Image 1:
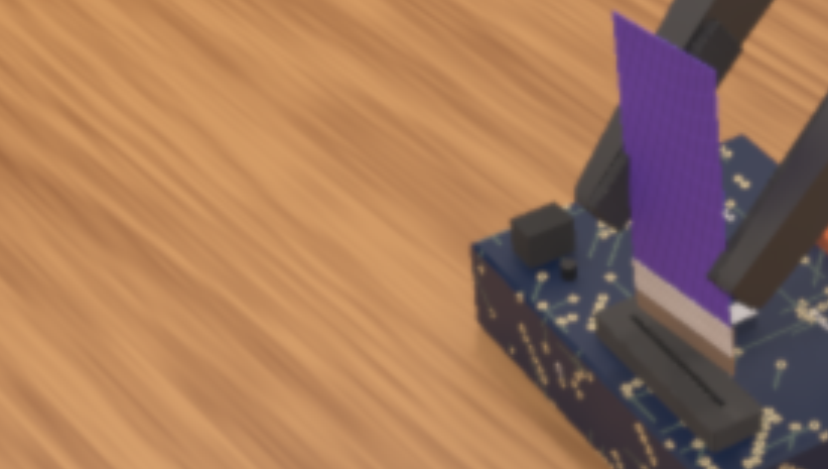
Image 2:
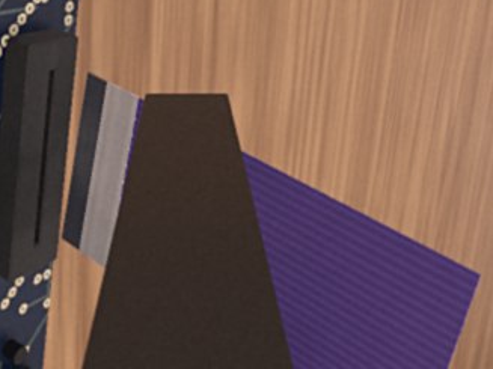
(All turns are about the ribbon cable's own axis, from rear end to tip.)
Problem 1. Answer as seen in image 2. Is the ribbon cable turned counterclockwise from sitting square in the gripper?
No
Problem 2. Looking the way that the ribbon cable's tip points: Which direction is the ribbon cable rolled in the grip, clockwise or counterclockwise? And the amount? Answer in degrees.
Clockwise, 10 degrees
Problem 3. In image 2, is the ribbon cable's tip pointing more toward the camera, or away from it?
Away
